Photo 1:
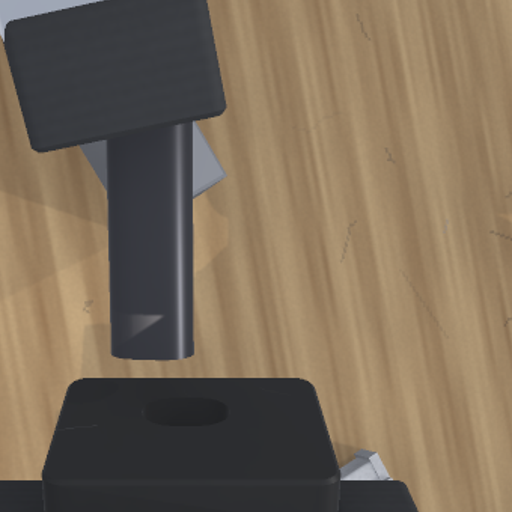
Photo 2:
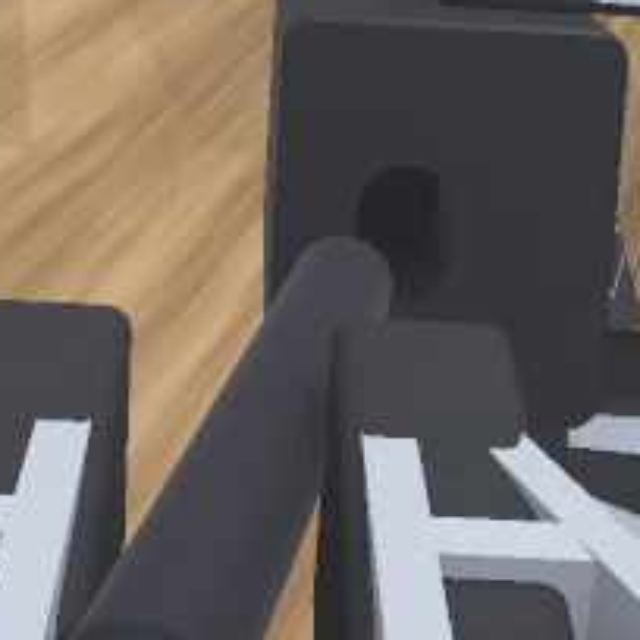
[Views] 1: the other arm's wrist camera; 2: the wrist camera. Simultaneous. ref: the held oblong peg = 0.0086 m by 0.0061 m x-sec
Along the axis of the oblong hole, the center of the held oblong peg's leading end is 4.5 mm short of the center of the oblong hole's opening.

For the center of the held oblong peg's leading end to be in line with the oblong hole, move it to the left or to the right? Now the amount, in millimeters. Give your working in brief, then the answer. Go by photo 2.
Tip at [338, 302], oblong hole at [404, 233]
Gap along the axis ≈ 4.5 mm
Pushed straight in, it lands at [335, 281]
Its miss has a component of 77.3 px to the left
Scale that way ≈ 15.5 px/mm
Offset = 77.3 / 15.5 = 5.0 mm
So: 5.0 mm right

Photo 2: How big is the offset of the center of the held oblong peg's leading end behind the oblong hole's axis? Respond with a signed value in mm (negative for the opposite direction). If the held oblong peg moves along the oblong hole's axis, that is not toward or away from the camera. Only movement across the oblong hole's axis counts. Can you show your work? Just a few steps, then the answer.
Photo 2: tip at [338, 302], oblong hole at [404, 233]
Photo 1: tip at [152, 353], oblong hole at [185, 411]
Let g be the gap along the axis, d the offset away from photo 2's camera, and s the offset to the right in photo 2
s ≈ -5.0 mm
In photo 2 it looks 3.0 mm out along the axis: 0.27 g + 0.96 d + 0.07 s = 3.0
In photo 1 it looks 5.9 mm out along the axis: 0.9 g - 0.11 d - 0.43 s = 5.9
Solving: g = 4.4 mm, d = 2.2 mm
So: 2.2

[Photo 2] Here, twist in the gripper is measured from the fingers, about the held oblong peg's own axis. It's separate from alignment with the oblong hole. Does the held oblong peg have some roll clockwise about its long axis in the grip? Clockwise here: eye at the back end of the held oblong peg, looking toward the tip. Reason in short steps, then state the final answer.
Across its tip, its midline runs from [291, 289] to [386, 314]
Square in the fingers, that would run from [290, 297] to [387, 307]
So it's rolled about 9° clockwise
So: yes

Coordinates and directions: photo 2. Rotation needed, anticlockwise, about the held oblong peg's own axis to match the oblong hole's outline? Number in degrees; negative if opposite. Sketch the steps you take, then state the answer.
Across its tip, its midline runs from [291, 289] to [386, 314]
Matched to the oblong hole, that would run from [290, 297] to [387, 307]
So it's rolled about 9° clockwise
So: 9

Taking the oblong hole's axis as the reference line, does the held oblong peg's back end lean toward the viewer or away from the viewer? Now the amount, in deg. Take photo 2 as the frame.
2° toward

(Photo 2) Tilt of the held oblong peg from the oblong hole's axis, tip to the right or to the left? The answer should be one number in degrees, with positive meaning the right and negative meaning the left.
10

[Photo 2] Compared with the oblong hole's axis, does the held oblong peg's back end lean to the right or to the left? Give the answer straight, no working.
left

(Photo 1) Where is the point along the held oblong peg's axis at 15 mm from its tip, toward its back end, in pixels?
[150, 206]

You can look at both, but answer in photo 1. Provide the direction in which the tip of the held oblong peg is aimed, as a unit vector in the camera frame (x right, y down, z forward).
[0.01, 0.98, 0.19]

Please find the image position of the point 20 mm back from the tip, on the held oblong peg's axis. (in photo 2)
[284, 414]

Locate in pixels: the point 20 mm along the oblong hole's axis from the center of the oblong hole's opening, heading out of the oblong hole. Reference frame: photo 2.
[432, 330]

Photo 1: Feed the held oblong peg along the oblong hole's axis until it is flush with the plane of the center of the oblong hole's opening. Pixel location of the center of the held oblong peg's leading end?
[153, 393]
